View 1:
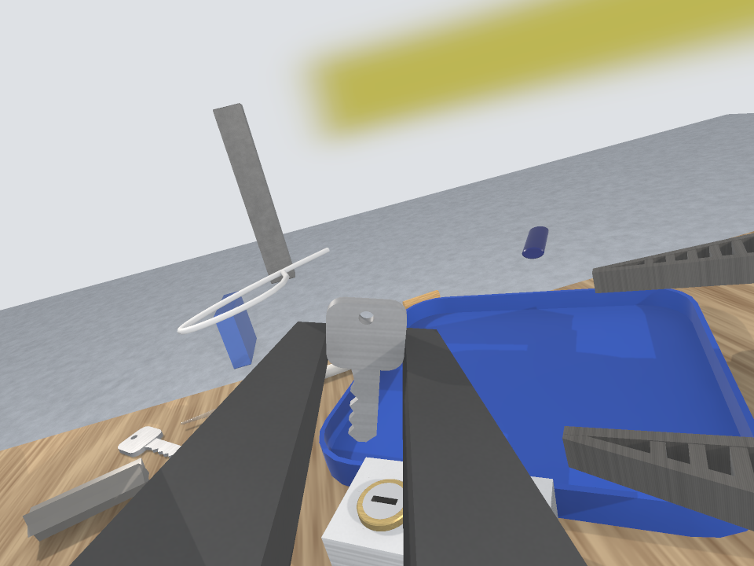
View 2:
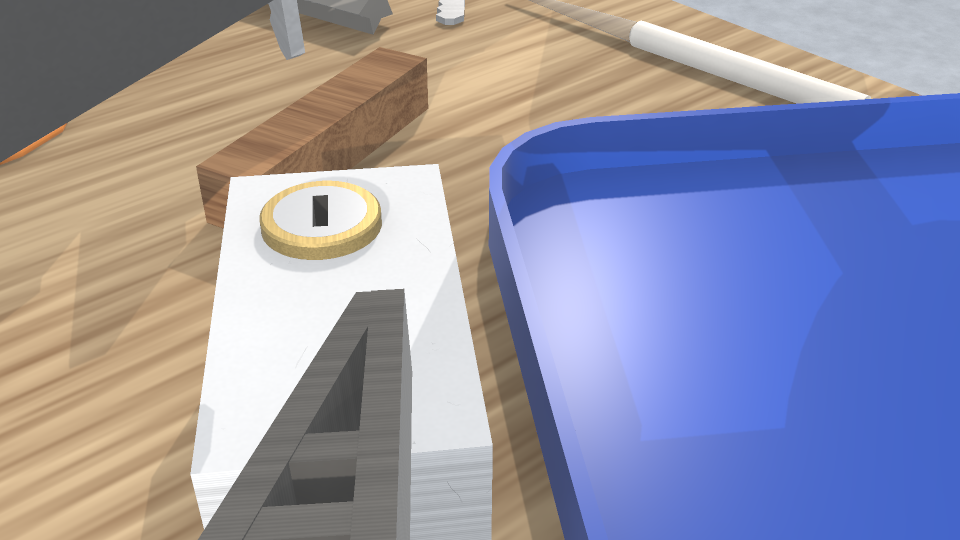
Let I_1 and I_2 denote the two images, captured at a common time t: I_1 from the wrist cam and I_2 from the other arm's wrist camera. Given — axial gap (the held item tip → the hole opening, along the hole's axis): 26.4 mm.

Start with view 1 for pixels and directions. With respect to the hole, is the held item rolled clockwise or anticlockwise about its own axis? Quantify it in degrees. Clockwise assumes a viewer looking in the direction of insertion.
20° anticlockwise

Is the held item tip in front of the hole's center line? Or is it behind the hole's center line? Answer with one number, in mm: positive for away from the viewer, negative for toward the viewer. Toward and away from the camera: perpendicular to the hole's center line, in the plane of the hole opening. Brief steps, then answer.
View 1: tip at (362, 439), hole at (384, 500)
View 2: tip at (290, 52), hole at (320, 210)
Let g be the gap along the axis, d the offset away from view 1's camera, and s the offset to the right in view 1
s ≈ -1.1 mm
In view 1 it looks 17.9 mm out along the axis: 0.72 g + 0.7 d = 17.9
In view 2 it looks -1.8 mm across the axis (right is positive): 0.85 d + 0.53 s = -1.8
Solving: g = 26.3 mm, d = -1.4 mm
Answer: -1.4

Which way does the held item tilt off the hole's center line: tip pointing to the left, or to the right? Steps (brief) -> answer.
Tip at (362, 439)
30 mm back along its center line: (365, 360)
If it were straight, that would be at (336, 353)
The difference has a component of 25.4 px to the right
At about 3.64 px/mm, that's 25.4 / 3.64 = 7.0 mm
Its tail end leans asin(7.0 / 30) = 13° that way, so its tip points to the left
Answer: left

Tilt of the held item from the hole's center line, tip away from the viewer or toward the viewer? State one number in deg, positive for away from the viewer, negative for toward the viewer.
+12

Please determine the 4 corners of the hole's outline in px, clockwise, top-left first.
(373, 495), (398, 499), (395, 505), (370, 501)

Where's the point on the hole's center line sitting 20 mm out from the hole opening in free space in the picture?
(369, 451)

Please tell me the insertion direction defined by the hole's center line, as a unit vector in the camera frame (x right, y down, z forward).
[0.23, 0.91, 0.34]

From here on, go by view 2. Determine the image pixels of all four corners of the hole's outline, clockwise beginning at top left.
(312, 195), (327, 194), (328, 226), (312, 227)

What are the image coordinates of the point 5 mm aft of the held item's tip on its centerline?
(285, 24)

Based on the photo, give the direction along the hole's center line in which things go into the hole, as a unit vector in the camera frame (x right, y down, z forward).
[0.00, 0.81, 0.59]

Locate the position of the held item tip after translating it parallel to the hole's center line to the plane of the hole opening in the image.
(308, 210)

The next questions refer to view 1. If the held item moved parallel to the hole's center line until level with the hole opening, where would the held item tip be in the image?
(381, 504)
